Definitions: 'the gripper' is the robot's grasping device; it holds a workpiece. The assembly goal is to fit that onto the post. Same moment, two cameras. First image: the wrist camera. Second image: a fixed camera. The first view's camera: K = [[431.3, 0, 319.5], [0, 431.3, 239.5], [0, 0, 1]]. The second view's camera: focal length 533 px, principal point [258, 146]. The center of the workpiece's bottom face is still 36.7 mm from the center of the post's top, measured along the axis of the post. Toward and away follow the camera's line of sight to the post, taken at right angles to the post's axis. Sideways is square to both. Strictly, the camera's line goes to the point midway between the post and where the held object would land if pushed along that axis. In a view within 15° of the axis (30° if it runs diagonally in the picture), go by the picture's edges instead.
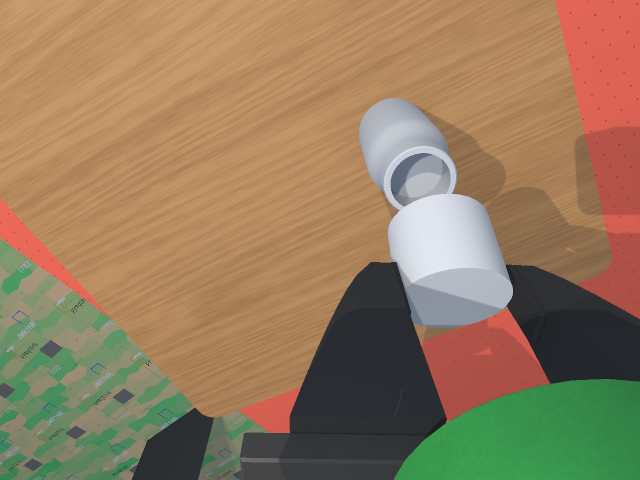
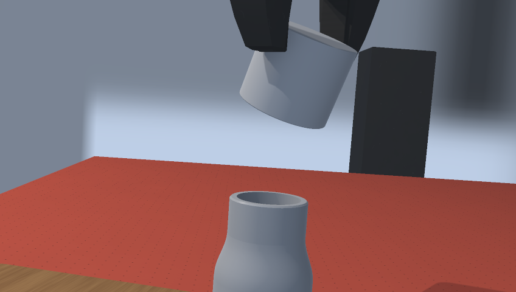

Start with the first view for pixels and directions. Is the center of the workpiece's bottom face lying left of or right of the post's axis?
left

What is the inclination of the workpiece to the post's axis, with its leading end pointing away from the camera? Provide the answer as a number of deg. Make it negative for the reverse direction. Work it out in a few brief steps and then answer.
Leading end at [437, 228]
30 mm back along its center line: [453, 298]
If it were straight, that would be at [460, 272]
The difference has a component of 24.6 px away from the camera
At about 2.57 px/mm, that's 24.6 / 2.57 = 9.6 mm
Its rear end leans asin(9.6 / 30) = 19° that way, so its leading end points towards the camera
Final answer: -19

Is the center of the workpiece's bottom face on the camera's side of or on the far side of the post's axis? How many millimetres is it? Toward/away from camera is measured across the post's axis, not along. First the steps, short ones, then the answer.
The first view: leading end at [437, 228], post at [420, 182]
The second view: leading end at [282, 108], post at [268, 198]
Let g be the gap along the axis, d the offset away from the first view's camera, and s the offset to the right in the first view
s ≈ -2.9 mm
In the first view it looks 17.8 mm out along the axis: 0.41 g + 0.91 d + 0.02 s = 17.8
In the second view it looks 35.5 mm out along the axis: 0.98 g - 0.02 d + 0.18 s = 35.5
Solving: g = 36.8 mm, d = 3.0 mm
Final answer: far side, 3.0 mm

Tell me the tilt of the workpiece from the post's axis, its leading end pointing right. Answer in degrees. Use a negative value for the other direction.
11
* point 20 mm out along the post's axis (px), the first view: [430, 200]
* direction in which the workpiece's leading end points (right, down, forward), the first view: [0.00, -0.77, 0.64]
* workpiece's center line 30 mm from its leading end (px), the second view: [311, 36]
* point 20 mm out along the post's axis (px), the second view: [272, 149]
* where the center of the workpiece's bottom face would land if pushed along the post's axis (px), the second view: [275, 200]
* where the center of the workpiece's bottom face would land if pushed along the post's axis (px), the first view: [417, 191]

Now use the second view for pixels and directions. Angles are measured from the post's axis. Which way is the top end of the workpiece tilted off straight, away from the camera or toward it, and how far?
Toward the camera, 14 degrees
